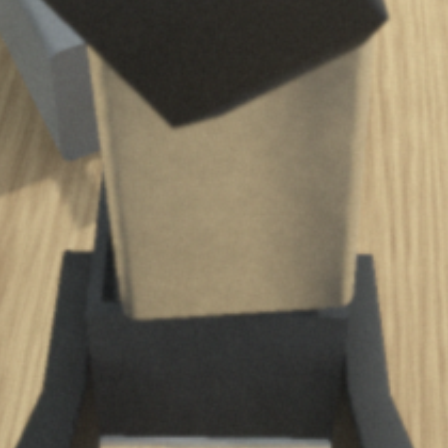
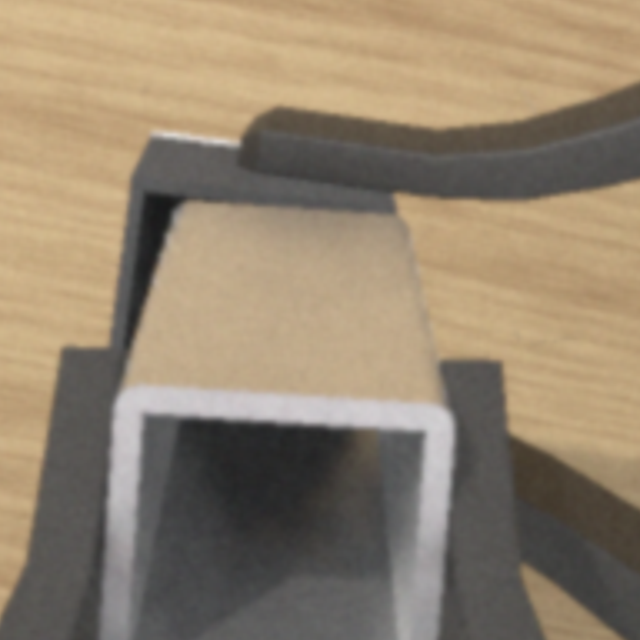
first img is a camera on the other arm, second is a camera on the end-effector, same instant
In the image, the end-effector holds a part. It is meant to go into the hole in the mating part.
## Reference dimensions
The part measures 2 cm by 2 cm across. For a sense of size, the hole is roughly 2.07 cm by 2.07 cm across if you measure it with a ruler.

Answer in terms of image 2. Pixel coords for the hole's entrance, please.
(246, 323)
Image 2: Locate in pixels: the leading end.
(285, 324)
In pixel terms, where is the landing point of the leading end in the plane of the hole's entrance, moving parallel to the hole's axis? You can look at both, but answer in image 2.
(285, 315)
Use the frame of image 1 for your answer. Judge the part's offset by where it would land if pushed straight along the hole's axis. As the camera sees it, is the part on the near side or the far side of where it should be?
the near side
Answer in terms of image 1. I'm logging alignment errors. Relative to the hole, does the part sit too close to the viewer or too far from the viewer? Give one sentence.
It sits too close to the viewer.
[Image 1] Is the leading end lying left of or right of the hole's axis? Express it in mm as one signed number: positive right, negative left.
1.2
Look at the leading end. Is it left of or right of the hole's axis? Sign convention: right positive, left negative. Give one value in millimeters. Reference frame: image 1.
1.2
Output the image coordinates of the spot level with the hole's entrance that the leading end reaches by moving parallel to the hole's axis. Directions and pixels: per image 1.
(230, 238)
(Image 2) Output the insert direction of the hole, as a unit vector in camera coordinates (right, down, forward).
[-0.02, -0.06, 1.00]
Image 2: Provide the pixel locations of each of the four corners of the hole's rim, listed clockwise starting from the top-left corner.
(143, 190), (382, 221), (349, 455), (112, 425)
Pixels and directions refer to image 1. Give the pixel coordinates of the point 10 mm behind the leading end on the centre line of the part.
(229, 146)
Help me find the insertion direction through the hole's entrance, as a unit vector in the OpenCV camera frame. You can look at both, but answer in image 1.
[-0.01, 0.76, 0.65]
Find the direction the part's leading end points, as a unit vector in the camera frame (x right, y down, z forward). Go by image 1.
[0.02, 0.76, 0.65]
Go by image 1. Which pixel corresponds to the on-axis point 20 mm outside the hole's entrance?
(220, 60)
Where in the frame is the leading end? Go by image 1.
(231, 219)
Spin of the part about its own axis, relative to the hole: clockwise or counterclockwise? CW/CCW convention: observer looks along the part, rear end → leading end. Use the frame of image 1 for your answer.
counterclockwise
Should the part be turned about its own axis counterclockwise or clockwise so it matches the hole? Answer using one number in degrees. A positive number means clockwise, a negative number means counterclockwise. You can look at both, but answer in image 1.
4
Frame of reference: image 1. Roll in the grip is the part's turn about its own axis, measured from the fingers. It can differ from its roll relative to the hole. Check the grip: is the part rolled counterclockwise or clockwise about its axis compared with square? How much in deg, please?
2 degrees clockwise
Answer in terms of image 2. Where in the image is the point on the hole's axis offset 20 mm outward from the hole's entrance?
(238, 395)
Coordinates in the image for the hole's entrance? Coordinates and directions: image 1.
(218, 211)
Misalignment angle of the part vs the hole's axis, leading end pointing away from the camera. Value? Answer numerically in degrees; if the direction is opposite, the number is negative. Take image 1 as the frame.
0
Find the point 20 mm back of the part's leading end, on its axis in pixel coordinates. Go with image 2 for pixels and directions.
(281, 405)
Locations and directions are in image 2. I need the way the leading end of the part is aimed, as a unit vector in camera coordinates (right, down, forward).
[-0.01, -0.09, 1.00]
